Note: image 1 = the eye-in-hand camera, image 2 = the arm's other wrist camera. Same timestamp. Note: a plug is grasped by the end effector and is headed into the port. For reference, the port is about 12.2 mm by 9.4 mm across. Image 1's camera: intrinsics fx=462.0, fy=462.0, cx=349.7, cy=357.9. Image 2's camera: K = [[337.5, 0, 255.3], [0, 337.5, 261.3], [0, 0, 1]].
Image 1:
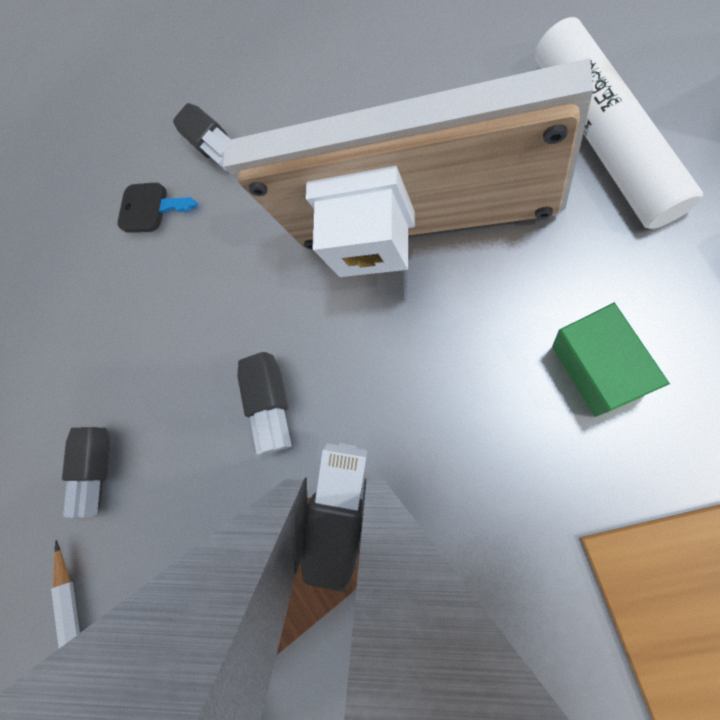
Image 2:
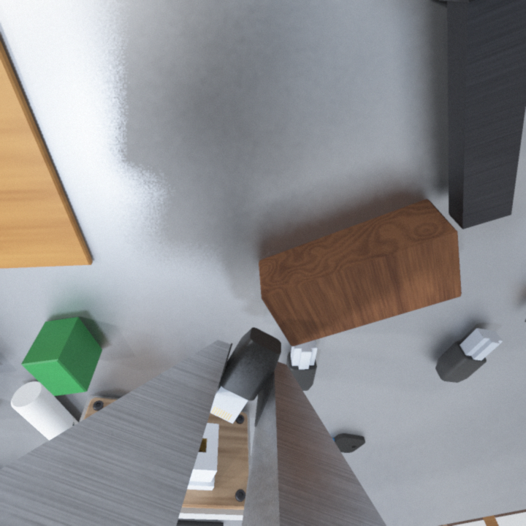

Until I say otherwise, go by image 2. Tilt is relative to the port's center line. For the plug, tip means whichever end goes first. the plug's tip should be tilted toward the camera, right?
no
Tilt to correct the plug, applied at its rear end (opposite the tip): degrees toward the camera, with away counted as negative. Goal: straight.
19°
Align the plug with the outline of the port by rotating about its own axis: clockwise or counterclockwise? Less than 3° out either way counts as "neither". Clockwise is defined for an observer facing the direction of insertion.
Counterclockwise
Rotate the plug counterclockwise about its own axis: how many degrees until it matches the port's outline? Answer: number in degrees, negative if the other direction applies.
15
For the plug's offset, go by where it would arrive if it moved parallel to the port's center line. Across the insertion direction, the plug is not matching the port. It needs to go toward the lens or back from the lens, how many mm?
Back from the lens, 10.4 mm.
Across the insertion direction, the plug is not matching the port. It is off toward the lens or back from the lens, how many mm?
Toward the lens, 10.4 mm.
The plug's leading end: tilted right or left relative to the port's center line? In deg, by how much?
Left, 7°
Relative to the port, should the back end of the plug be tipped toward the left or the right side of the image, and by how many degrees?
Toward the left side, 7 degrees
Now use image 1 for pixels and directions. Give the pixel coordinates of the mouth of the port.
(362, 260)
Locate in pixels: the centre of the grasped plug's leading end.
(345, 450)
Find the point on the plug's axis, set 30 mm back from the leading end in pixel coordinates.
(330, 552)
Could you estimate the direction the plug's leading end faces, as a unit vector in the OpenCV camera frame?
[0.15, -0.98, -0.13]
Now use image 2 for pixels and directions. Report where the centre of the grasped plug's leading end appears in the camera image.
(220, 411)
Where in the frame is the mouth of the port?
(195, 444)
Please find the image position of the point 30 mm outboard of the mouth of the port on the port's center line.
(206, 417)
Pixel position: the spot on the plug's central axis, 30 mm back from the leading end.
(256, 355)
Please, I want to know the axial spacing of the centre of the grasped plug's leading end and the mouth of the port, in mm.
59.3 mm
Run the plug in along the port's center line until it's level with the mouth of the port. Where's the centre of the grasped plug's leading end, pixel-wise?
(194, 468)
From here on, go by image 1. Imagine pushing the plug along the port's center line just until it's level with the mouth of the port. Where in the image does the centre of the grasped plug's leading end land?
(348, 245)
